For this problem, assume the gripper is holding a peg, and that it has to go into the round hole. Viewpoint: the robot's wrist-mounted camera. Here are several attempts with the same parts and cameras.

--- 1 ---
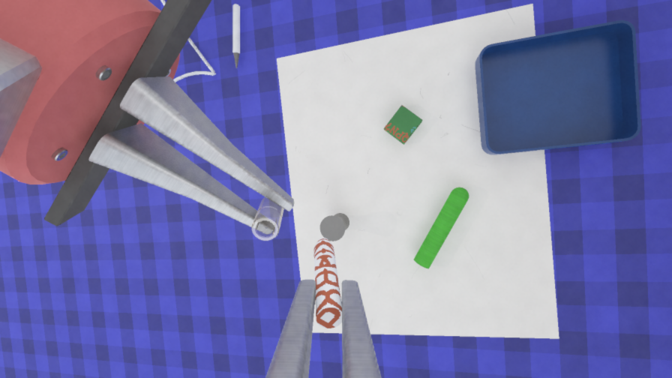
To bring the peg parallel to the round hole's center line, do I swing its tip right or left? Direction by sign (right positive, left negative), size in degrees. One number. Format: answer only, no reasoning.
1.0

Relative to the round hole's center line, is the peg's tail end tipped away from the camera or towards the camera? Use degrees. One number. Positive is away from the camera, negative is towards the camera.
-0.4

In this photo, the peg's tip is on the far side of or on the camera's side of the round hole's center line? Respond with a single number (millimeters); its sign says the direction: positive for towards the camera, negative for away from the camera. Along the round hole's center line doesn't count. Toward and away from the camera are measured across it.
5.3

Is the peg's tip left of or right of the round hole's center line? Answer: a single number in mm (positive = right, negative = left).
22.8
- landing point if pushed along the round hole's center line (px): (322, 224)
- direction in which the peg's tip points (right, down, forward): [-0.09, -0.37, 0.92]

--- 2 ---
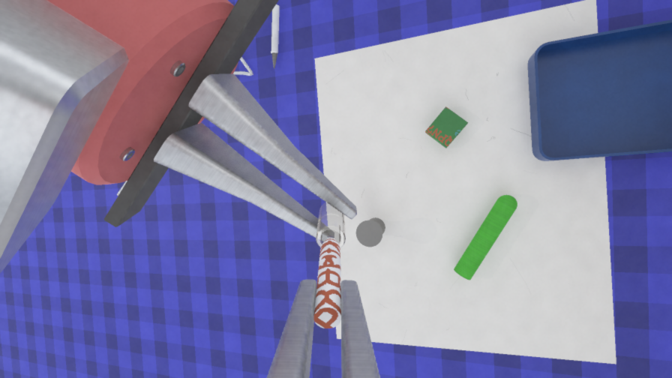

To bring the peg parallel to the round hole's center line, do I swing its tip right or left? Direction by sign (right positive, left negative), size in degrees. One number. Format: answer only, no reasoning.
0.0

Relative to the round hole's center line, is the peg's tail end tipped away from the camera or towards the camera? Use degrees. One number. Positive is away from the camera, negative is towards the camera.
0.0

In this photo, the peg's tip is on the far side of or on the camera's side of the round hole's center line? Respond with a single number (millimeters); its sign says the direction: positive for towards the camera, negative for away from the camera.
0.1

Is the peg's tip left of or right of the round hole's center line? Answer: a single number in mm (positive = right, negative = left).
0.1
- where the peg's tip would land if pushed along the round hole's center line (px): (330, 238)
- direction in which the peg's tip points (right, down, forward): [0.01, -0.37, 0.93]

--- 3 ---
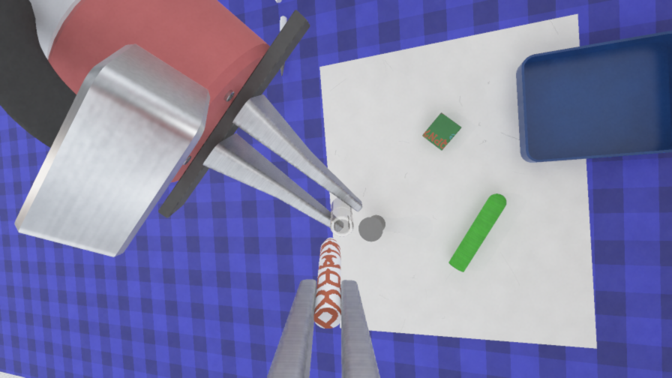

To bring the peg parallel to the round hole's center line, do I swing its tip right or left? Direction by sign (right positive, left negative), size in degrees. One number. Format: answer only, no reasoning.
-0.1

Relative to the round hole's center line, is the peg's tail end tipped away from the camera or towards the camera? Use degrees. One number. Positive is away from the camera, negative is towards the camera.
0.0

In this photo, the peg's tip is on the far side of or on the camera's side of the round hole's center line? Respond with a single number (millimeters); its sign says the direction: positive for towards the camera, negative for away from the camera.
9.9

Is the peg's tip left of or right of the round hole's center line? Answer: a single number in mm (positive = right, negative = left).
-4.5
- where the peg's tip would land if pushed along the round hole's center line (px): (332, 207)
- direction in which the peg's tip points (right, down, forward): [0.01, -0.37, 0.93]

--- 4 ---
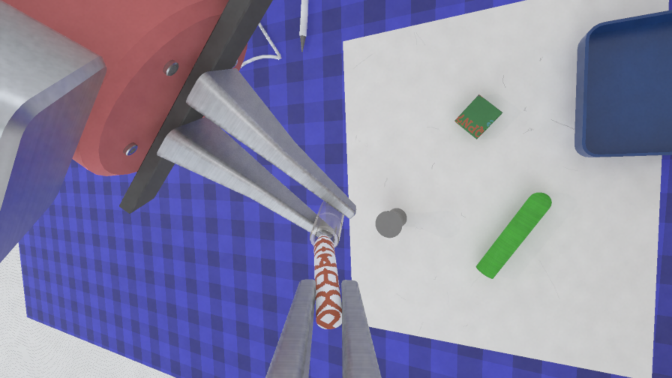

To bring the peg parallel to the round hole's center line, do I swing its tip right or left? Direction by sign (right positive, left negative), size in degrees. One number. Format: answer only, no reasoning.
11.6

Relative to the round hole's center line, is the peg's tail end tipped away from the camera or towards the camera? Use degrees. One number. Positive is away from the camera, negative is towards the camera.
-3.5

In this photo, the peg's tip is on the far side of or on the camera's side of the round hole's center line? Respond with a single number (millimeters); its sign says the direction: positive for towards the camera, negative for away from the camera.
1.3
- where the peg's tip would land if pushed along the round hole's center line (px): (324, 236)
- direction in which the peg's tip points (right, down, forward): [-0.08, -0.42, 0.90]

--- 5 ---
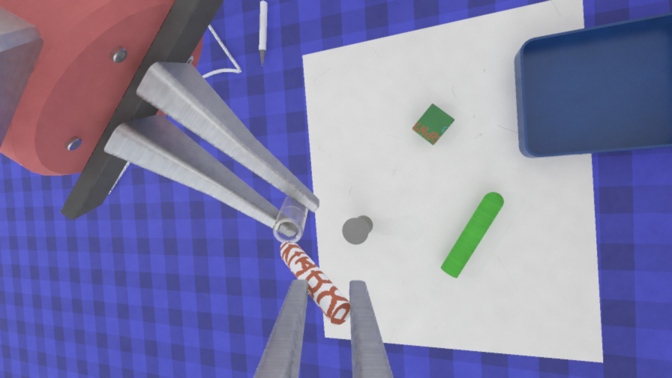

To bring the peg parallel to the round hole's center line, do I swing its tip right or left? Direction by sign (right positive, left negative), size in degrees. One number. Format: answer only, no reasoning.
32.0

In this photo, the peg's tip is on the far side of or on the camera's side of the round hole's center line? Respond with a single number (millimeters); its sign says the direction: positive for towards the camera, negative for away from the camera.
-2.6

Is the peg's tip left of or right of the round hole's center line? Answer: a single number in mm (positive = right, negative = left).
0.8
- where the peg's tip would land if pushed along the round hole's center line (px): (288, 238)
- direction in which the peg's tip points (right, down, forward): [-0.54, -0.35, 0.77]

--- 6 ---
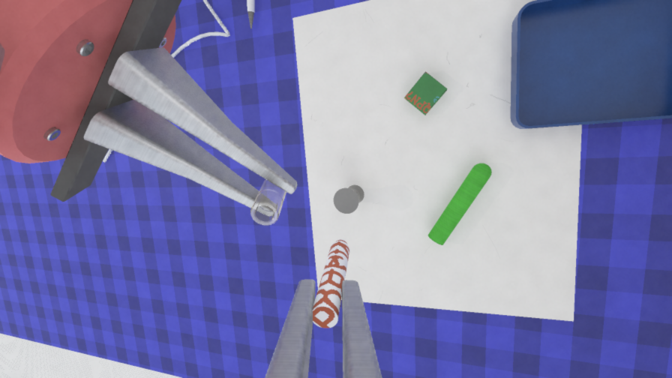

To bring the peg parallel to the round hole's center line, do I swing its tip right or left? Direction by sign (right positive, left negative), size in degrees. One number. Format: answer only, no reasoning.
-8.9

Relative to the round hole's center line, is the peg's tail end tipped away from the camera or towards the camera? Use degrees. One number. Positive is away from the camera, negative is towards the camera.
-6.3

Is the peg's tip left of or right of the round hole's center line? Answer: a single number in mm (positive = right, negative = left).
30.8
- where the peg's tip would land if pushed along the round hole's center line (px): (341, 225)
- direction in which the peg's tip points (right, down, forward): [0.14, -0.35, 0.92]

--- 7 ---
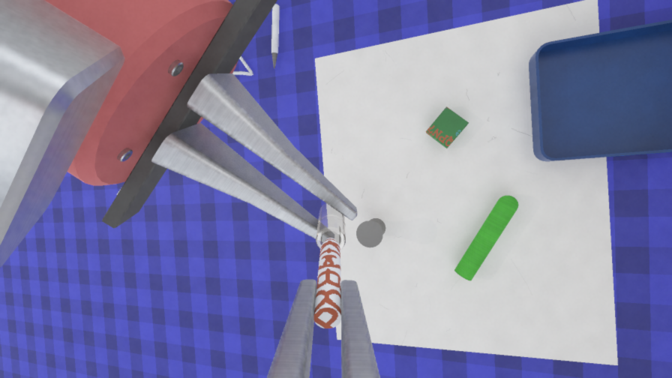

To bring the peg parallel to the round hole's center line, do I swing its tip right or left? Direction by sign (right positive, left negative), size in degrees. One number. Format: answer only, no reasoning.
0.0

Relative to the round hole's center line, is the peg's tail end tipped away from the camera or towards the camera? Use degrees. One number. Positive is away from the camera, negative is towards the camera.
0.0

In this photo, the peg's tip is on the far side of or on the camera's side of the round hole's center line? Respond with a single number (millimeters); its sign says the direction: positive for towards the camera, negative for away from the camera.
0.0

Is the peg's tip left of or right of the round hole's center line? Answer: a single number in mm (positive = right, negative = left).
0.0
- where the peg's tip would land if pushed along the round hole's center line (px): (330, 240)
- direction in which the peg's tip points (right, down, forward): [0.01, -0.37, 0.93]

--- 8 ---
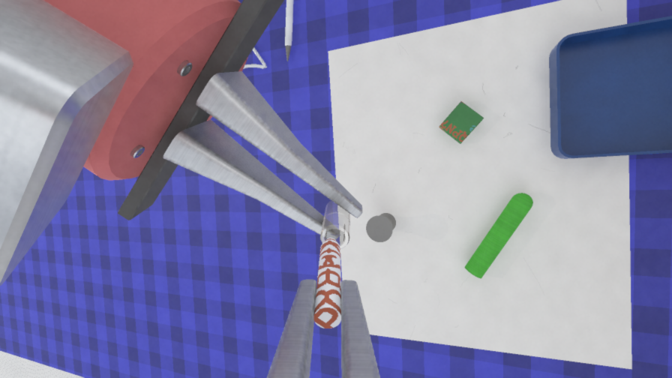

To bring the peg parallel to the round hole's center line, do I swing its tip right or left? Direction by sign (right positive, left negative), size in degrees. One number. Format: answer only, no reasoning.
2.6

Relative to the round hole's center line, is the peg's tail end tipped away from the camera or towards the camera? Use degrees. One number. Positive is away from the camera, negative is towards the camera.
-1.8

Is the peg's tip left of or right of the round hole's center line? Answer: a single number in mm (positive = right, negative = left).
-1.3
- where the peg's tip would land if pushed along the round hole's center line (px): (331, 237)
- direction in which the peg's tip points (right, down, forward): [0.01, -0.37, 0.93]
